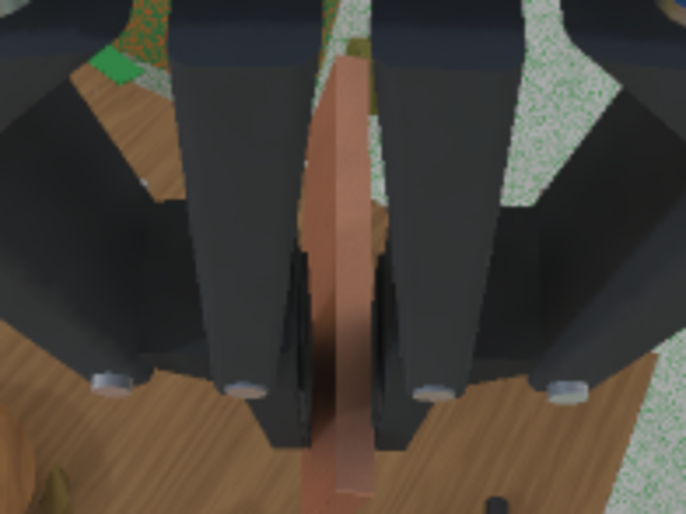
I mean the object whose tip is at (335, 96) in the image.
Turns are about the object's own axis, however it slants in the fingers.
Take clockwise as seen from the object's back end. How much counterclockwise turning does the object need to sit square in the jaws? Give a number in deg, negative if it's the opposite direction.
13.3
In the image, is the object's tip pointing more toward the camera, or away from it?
away
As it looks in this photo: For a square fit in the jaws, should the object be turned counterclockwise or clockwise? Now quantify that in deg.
counterclockwise, 13.3°
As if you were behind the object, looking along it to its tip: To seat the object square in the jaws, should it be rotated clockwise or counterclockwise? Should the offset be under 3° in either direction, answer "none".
counterclockwise
